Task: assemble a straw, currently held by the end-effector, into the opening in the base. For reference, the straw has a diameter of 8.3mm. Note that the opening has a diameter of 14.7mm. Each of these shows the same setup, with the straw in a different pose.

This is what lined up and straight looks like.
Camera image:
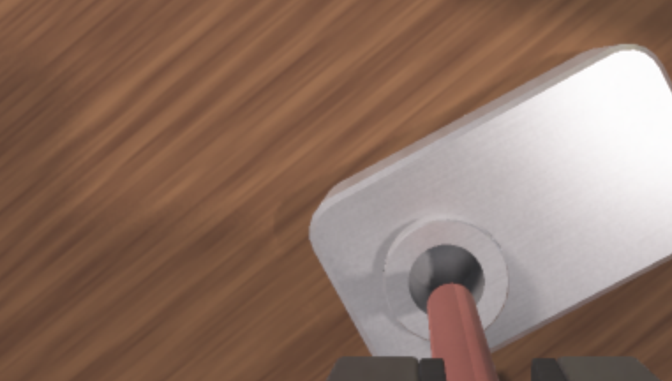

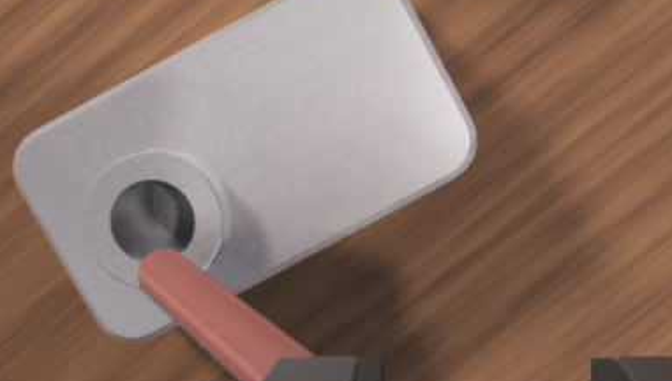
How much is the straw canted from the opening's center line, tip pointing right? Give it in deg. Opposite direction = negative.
-29

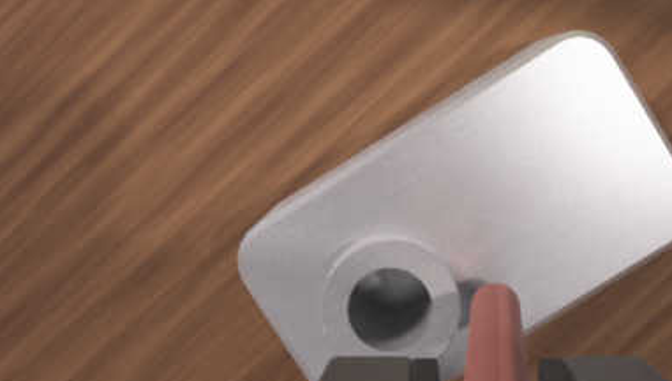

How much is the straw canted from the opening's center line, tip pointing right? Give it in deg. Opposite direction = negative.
5
